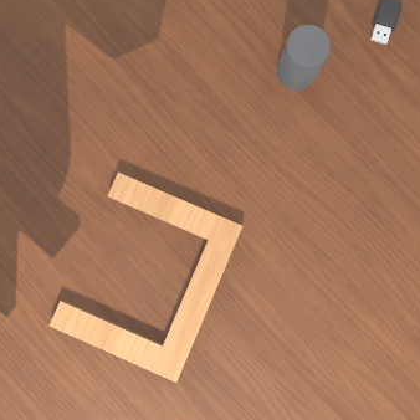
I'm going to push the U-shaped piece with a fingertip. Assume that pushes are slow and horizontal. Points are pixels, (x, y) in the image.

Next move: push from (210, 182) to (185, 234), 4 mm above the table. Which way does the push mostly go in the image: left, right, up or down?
down

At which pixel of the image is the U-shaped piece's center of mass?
(162, 281)

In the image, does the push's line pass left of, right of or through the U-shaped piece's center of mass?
Through it

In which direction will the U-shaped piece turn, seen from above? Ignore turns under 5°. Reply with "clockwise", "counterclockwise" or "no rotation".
no rotation
